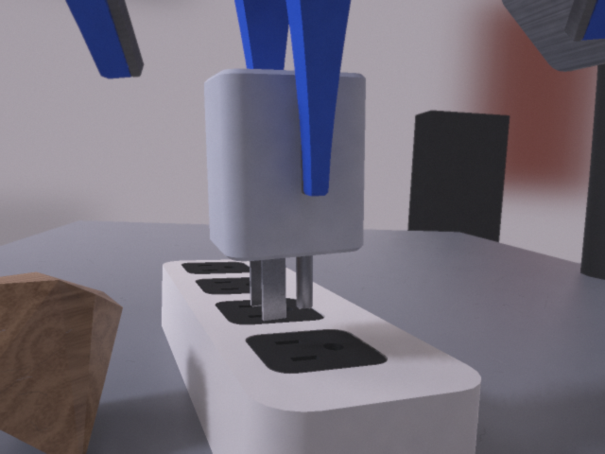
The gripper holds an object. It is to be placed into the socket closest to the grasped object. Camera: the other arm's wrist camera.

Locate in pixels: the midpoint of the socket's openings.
(313, 348)
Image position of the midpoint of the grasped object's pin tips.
(285, 310)
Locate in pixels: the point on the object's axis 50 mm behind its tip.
(282, 130)
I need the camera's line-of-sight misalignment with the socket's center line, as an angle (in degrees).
71.0°
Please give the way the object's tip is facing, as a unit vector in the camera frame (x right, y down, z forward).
[0.01, 0.98, 0.18]
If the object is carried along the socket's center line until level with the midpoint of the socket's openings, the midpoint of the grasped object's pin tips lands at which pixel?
(283, 338)
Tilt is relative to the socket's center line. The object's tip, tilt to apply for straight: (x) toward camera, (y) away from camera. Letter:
x
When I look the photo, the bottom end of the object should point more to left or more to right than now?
left
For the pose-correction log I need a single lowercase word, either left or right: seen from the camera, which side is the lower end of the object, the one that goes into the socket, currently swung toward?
right
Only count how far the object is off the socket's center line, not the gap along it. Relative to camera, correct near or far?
Near
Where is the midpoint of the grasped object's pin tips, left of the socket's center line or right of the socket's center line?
left
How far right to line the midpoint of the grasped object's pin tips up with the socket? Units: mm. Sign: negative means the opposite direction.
8.5
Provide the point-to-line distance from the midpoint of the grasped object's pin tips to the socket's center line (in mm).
11.3 mm
